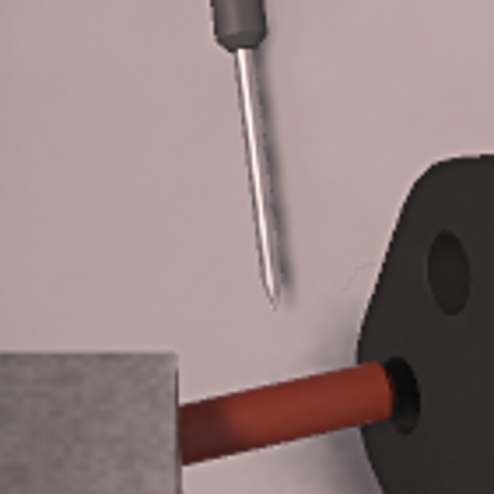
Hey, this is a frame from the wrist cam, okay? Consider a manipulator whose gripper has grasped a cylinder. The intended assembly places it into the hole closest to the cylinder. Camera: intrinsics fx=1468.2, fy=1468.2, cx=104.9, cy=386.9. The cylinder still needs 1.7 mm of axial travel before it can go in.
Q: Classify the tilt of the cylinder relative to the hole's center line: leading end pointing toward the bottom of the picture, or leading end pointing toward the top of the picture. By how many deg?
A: Up, 5 deg
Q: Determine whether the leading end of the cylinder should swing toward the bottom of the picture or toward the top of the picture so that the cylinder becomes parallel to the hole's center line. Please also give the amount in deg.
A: Down, 5 deg
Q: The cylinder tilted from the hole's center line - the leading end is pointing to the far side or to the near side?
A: Near side
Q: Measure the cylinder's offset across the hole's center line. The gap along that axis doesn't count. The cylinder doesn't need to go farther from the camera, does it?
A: Yes, it does.
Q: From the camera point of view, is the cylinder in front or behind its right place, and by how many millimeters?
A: In front, 1.3 mm
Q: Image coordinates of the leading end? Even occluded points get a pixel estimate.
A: (388, 388)
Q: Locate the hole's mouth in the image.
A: (399, 395)
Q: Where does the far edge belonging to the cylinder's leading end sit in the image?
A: (382, 388)
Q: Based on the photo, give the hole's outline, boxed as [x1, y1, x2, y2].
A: [381, 357, 419, 433]
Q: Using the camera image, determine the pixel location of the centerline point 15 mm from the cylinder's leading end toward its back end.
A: (234, 423)
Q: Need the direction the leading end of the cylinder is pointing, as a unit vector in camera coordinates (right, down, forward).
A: [0.96, -0.21, 0.16]
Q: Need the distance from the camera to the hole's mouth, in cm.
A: 14.0 cm
